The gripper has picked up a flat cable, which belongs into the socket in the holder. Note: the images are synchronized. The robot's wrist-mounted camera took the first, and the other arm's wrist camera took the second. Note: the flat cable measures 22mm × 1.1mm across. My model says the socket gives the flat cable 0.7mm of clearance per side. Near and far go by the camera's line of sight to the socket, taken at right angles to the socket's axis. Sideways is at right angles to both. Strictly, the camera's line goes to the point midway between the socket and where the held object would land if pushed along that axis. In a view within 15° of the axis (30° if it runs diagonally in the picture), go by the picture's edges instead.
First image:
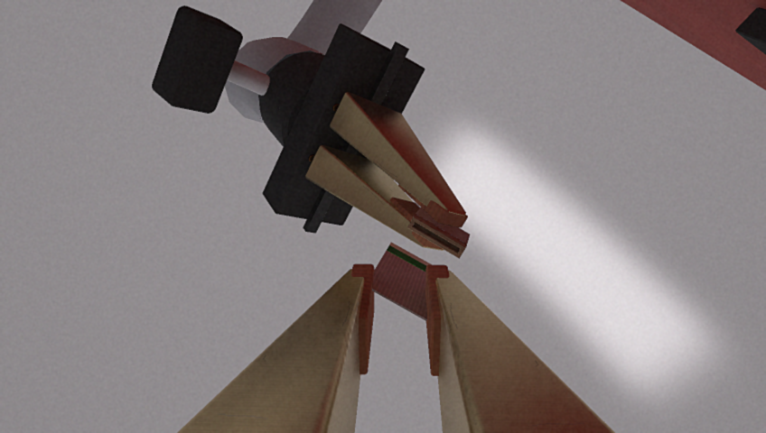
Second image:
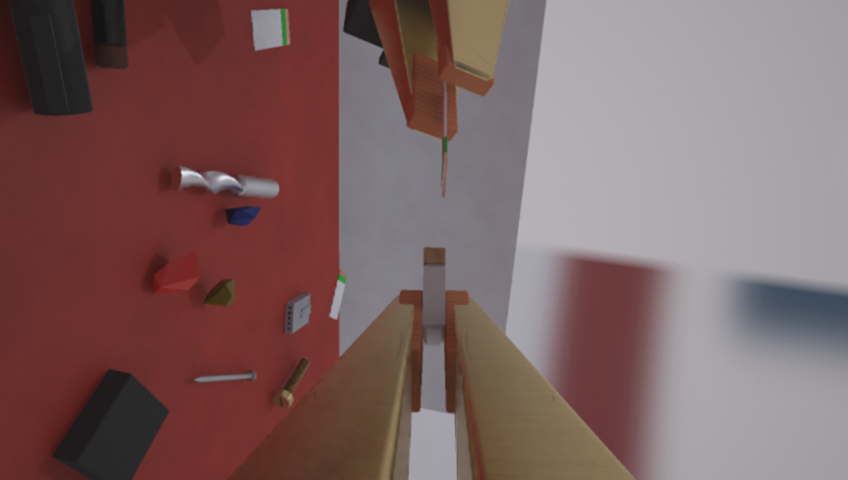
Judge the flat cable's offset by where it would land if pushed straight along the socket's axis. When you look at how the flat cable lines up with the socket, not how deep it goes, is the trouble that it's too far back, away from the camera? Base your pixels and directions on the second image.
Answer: No

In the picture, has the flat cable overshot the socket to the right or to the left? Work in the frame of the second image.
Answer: It has overshot to the right.

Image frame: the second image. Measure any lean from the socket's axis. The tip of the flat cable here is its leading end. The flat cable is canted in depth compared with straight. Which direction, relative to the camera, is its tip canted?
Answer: Toward the camera
